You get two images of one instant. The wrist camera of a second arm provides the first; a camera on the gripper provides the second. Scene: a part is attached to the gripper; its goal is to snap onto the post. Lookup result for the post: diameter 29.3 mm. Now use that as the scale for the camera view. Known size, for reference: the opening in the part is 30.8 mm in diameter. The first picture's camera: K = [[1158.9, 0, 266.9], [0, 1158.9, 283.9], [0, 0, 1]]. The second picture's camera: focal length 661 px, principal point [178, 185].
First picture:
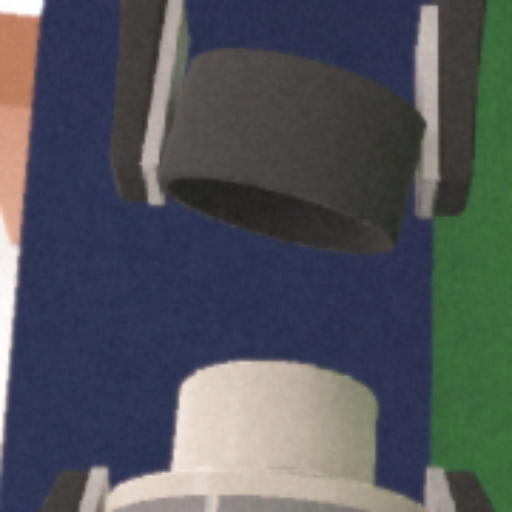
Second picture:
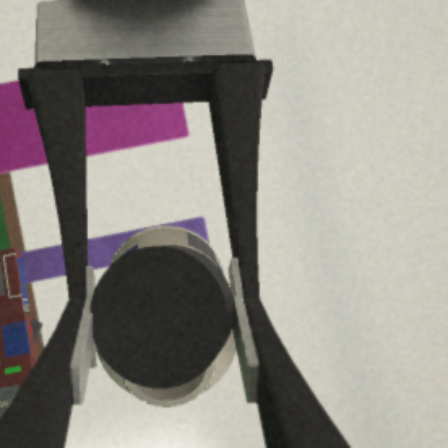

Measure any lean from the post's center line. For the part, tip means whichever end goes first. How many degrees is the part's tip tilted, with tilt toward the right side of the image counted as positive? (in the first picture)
-11°
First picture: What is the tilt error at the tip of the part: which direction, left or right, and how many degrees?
Left, 11°
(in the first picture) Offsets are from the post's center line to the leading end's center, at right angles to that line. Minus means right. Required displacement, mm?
-2.3 mm
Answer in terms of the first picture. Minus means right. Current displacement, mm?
2.3 mm
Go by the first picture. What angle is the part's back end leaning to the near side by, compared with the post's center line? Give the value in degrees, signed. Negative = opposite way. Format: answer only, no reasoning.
+17
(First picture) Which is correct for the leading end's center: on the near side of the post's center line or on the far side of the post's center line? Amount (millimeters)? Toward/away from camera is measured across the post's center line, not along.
24.4 mm to the near side
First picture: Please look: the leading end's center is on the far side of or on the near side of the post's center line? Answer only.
Near side
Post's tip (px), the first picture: [278, 395]
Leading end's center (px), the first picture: [275, 216]
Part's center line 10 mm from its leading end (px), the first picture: [294, 148]
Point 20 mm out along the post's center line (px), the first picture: [286, 275]
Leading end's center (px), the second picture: [170, 309]
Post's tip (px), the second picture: [167, 363]
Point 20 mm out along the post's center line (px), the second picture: [167, 398]
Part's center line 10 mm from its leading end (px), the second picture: [163, 313]
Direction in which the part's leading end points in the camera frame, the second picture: [0.18, 0.07, 0.98]
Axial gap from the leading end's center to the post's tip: 17.1 mm
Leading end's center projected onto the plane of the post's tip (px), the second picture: [170, 286]
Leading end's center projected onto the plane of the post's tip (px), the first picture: [266, 331]
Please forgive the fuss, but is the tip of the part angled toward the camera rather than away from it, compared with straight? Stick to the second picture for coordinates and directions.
No
